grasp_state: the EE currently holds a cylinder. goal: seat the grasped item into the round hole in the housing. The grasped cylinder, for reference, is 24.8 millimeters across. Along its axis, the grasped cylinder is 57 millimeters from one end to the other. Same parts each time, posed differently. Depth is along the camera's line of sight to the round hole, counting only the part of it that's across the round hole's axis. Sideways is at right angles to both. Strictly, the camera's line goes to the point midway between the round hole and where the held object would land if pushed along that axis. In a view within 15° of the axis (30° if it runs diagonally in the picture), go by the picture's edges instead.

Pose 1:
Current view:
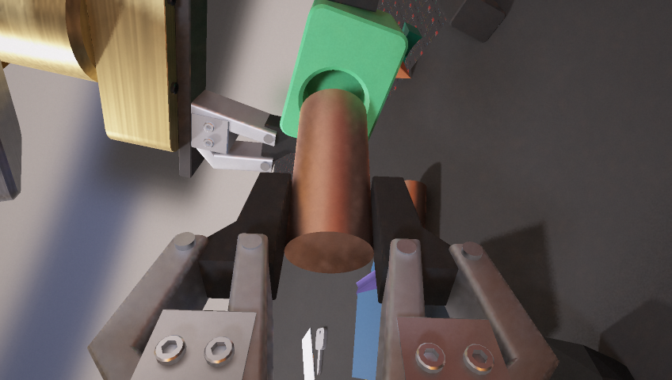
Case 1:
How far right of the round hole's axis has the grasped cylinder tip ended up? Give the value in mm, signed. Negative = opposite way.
0

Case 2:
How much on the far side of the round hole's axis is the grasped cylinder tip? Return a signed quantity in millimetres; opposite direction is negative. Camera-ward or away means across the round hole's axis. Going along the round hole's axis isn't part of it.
0

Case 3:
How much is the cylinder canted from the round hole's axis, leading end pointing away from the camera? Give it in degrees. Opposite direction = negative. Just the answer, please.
-18
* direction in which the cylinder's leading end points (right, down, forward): [0.02, -0.80, 0.61]

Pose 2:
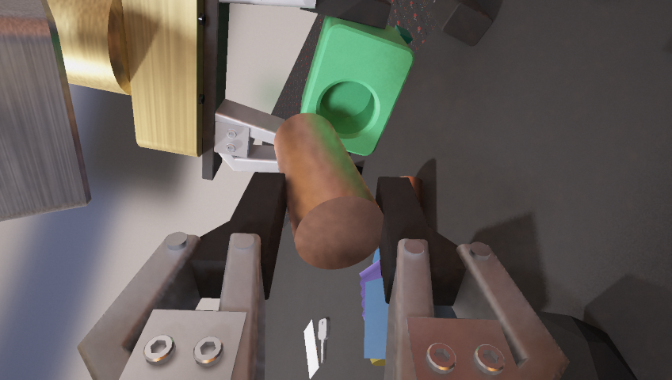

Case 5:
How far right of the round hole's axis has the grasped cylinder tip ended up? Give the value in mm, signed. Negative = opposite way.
-18

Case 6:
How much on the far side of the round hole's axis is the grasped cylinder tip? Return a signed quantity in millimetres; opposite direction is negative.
+2

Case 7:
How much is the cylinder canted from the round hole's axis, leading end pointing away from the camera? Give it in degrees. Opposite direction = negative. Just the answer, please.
+2
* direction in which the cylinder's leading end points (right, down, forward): [-0.23, -0.53, 0.81]

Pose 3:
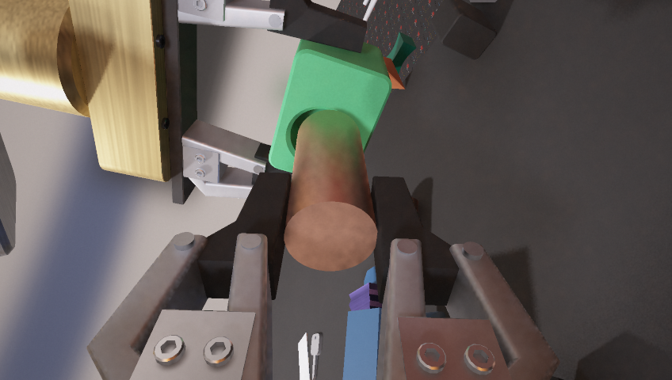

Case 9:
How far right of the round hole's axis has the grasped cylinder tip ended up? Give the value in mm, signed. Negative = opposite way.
+3

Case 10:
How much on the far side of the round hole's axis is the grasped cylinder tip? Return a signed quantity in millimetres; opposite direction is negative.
-4

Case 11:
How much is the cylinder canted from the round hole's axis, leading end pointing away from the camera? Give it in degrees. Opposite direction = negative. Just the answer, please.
+1
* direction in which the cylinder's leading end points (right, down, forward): [-0.03, -0.57, 0.82]

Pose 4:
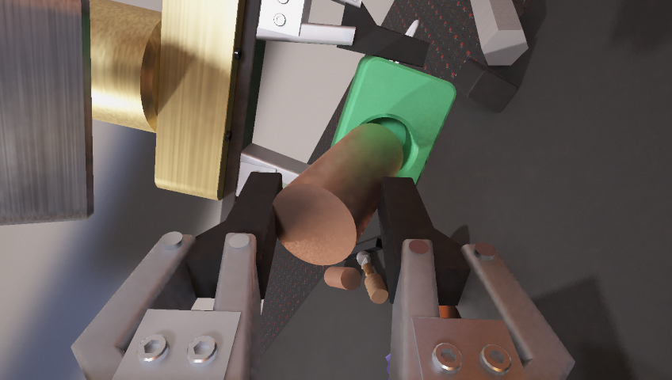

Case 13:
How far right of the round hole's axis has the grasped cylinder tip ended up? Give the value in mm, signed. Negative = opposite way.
-5
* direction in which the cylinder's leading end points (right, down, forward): [0.36, -0.42, 0.83]

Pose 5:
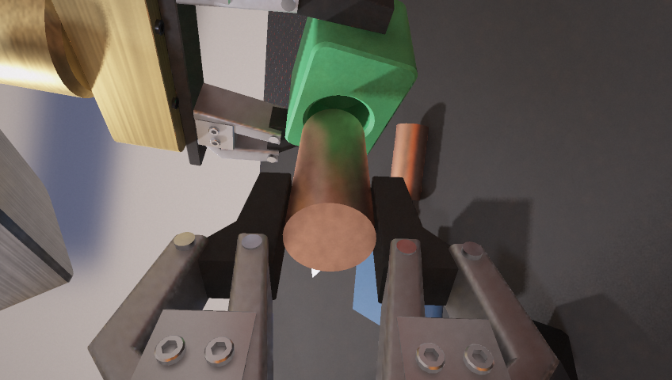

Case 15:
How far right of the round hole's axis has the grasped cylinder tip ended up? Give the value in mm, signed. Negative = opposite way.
-2

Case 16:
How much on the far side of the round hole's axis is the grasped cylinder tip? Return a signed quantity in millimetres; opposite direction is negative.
+1

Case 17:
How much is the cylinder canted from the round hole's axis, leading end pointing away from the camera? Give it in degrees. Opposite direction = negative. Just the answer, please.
+21
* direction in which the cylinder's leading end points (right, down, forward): [0.01, -0.59, 0.81]

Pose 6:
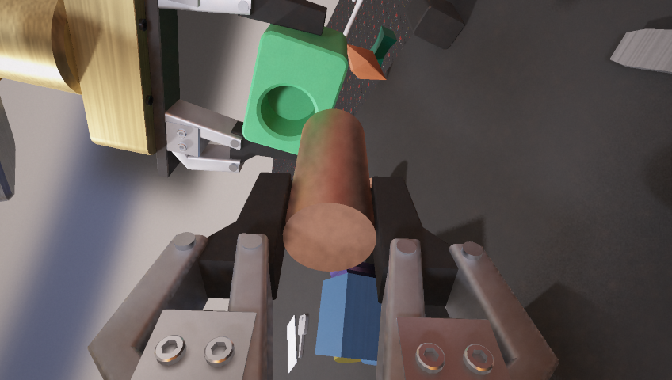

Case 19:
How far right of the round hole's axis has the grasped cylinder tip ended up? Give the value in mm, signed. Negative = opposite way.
+21

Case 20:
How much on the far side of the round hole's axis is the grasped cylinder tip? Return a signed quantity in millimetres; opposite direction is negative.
-7

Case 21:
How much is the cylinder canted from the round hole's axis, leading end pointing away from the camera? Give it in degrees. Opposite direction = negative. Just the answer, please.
0
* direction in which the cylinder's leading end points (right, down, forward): [0.01, -0.59, 0.81]

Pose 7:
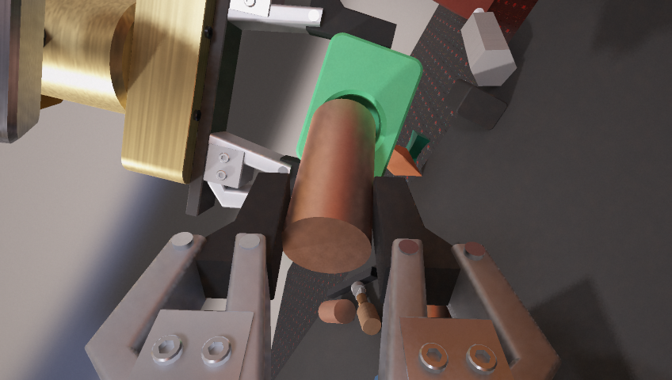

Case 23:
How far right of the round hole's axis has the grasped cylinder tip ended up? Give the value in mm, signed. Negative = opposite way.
-3

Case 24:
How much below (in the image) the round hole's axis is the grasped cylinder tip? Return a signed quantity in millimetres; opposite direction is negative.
0

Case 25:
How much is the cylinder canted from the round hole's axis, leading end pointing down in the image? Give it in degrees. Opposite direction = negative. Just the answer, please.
-31
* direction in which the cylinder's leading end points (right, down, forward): [0.10, -0.69, 0.72]

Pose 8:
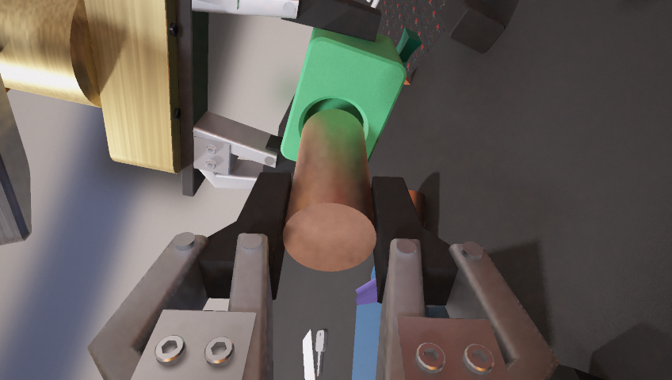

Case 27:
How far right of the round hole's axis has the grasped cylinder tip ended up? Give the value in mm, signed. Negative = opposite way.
0

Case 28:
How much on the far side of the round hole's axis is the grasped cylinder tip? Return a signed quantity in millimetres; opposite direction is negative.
0

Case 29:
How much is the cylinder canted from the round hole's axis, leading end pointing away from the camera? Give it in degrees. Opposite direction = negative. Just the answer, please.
0
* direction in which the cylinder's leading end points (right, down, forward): [0.01, -0.59, 0.81]
